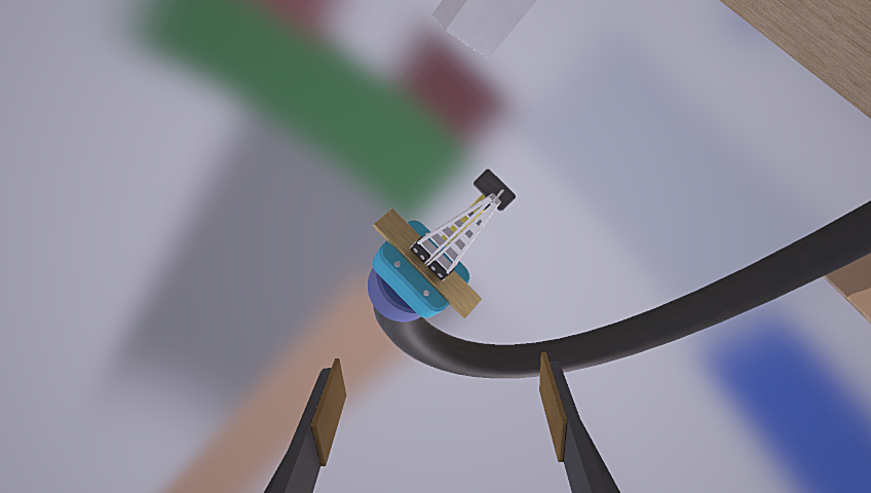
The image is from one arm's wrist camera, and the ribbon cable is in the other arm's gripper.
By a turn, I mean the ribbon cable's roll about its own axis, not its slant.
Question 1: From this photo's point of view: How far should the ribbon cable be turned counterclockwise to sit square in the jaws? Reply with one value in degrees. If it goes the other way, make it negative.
-7

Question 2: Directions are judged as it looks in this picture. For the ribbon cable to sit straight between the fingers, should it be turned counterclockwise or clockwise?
Clockwise
